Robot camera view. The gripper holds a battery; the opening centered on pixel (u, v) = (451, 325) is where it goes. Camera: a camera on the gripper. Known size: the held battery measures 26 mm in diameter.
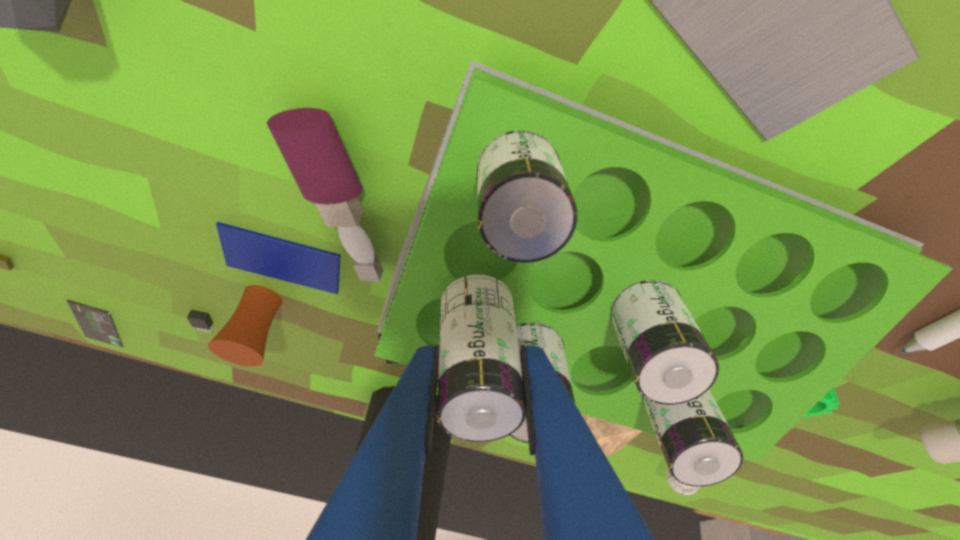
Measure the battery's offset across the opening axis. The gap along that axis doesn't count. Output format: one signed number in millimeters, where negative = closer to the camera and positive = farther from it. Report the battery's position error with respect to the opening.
-13
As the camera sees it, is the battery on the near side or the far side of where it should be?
the near side
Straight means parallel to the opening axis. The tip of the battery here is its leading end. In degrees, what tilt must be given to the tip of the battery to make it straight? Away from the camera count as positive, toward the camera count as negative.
+7°
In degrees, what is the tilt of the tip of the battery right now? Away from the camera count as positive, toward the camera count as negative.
-7°
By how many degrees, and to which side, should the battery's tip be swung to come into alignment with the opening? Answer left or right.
2 degrees, right
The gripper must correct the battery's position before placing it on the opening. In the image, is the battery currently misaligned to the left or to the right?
To the right
